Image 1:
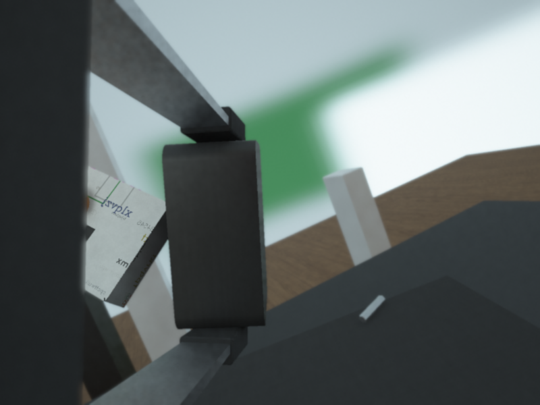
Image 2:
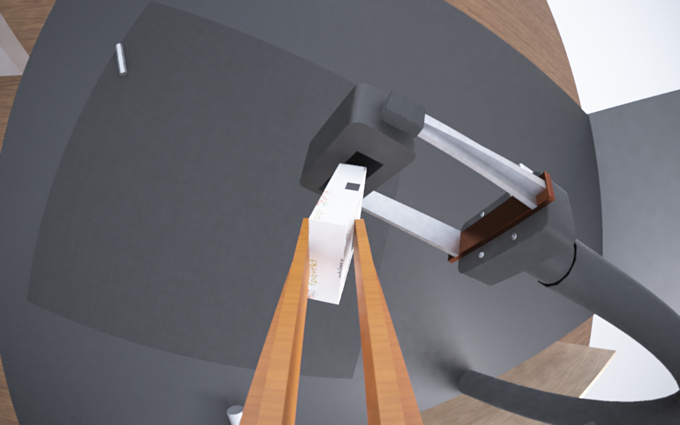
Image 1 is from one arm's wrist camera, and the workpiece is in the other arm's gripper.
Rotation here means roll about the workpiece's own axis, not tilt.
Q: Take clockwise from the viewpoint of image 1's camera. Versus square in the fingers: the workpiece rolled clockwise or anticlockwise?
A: Anticlockwise

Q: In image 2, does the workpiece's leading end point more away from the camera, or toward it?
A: Away

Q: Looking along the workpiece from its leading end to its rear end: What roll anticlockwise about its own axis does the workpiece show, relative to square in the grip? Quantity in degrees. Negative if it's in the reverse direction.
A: 3

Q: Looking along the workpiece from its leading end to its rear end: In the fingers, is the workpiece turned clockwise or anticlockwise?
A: Anticlockwise
